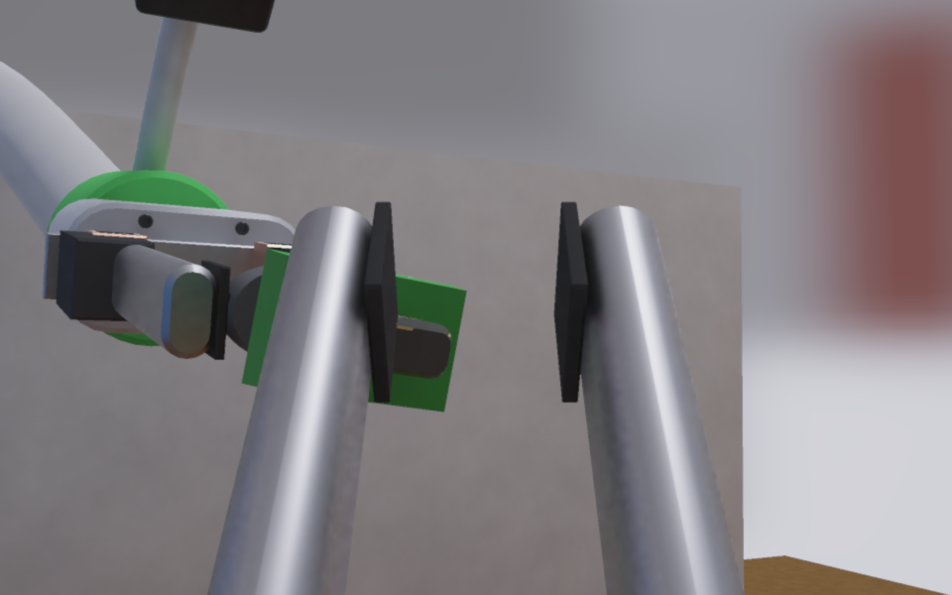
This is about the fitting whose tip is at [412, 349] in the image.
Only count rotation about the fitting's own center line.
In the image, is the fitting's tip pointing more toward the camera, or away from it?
toward
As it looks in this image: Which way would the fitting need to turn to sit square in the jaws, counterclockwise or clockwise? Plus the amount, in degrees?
counterclockwise, 7°
